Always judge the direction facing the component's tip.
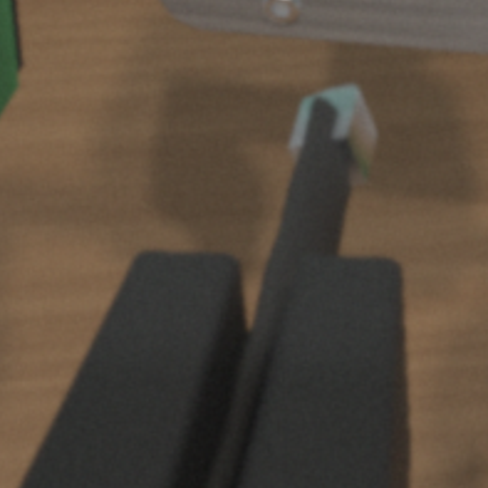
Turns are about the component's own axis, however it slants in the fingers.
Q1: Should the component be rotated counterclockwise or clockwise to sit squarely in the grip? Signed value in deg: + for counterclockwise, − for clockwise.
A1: 16
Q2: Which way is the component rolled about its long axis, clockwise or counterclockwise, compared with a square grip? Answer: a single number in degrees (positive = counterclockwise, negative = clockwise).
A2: -16
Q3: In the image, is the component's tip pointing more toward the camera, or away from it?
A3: Away
